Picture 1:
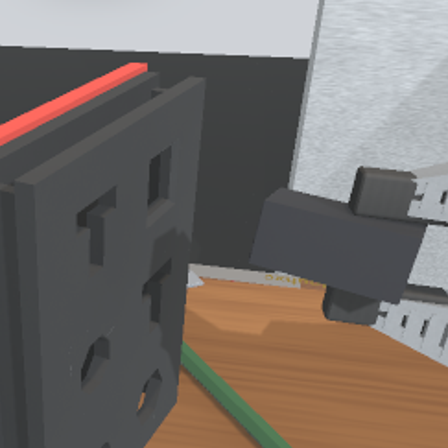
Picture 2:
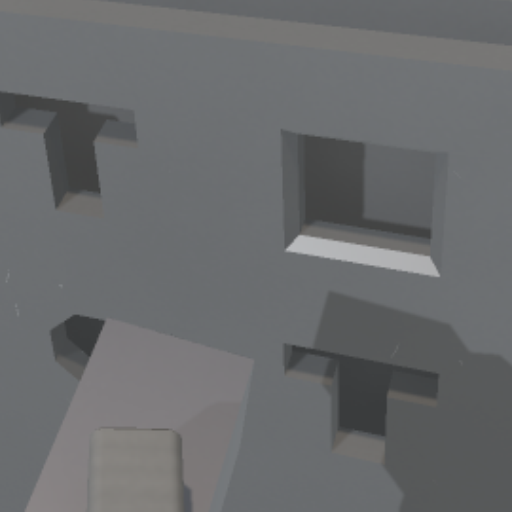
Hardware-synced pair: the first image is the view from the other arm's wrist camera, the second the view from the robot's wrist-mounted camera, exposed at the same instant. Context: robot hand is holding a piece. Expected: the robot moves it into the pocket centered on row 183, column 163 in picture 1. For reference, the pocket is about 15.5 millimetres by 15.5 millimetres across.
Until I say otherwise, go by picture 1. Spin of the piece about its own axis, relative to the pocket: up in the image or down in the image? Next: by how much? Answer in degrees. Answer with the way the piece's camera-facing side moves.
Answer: up, 9 deg
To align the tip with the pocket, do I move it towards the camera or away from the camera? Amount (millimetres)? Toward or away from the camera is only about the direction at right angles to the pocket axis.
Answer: away, 11.6 mm
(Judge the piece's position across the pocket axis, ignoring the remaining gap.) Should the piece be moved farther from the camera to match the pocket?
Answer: Yes
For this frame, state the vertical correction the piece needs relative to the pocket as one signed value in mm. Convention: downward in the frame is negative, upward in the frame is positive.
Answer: +5.0 mm
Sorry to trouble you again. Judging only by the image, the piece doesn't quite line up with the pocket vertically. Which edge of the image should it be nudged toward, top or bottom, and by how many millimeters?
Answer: Top, 5.0 mm
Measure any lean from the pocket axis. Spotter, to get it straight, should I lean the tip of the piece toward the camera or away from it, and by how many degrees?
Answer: Away from the camera, 3°
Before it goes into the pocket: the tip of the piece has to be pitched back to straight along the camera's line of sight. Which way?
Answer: Away from the lens
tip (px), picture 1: (263, 224)
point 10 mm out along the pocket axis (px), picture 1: (199, 190)
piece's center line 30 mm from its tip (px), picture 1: (403, 260)
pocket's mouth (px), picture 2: (362, 204)
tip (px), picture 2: (176, 380)
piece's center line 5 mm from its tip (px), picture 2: (161, 422)
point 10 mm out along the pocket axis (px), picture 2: (344, 263)
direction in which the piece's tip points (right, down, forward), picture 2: [0.31, -0.61, 0.73]
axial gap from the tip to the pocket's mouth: 30.4 mm
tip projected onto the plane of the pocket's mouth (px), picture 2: (255, 186)
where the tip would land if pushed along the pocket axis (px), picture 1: (142, 199)
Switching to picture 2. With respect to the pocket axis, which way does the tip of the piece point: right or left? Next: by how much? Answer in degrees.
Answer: left, 2 deg
